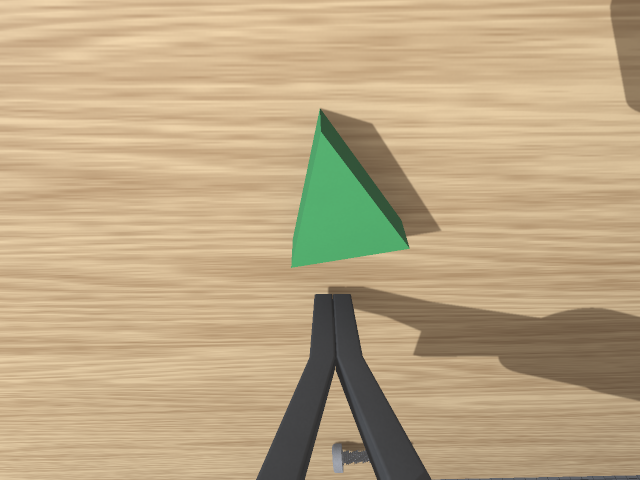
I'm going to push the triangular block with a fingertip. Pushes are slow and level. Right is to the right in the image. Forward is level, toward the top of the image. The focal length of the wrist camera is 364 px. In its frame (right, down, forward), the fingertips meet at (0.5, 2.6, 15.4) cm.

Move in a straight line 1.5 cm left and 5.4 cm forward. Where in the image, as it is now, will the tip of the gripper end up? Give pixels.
(290, 198)

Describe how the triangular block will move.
It slides, and turns clockwise by about 50° (seen from above).

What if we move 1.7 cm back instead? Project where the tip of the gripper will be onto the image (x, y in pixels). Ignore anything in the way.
(331, 326)

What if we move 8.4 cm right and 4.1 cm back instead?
(497, 351)
